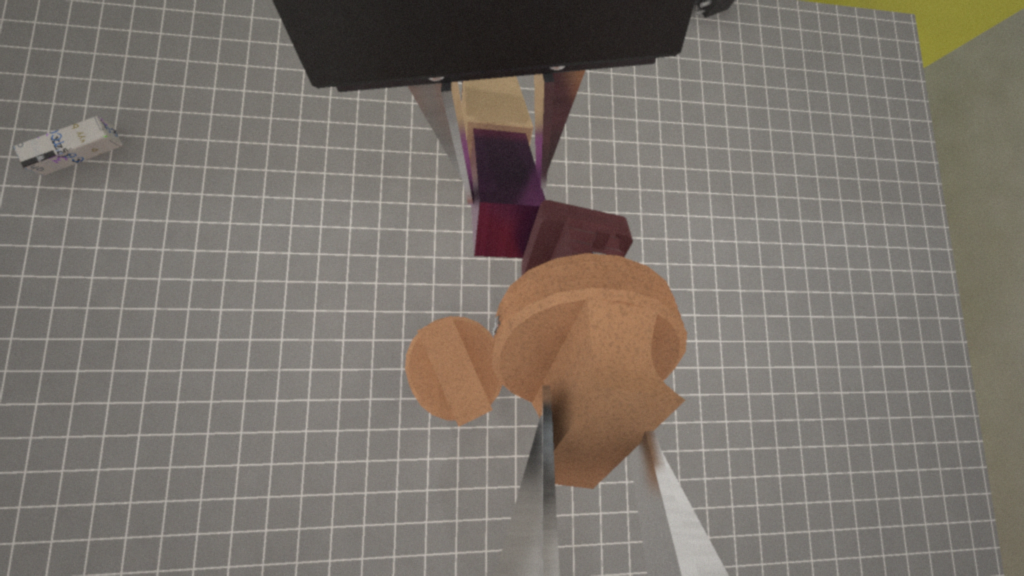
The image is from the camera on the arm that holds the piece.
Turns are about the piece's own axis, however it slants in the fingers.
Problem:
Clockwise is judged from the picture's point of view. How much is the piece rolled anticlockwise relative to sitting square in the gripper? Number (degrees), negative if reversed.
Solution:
-16
